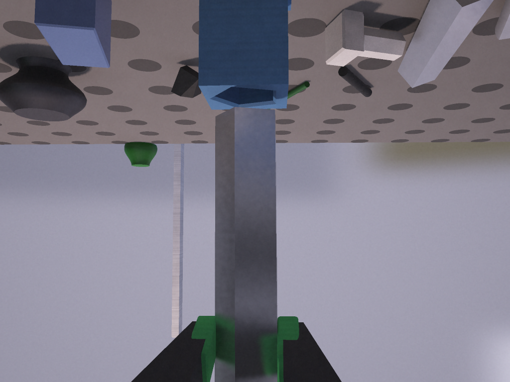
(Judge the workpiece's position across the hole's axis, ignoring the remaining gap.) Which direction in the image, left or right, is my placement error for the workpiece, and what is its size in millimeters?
Right, 1 mm
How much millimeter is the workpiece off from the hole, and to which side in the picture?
1 mm to the right
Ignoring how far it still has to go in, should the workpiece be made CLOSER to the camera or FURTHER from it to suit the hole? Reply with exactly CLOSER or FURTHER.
FURTHER
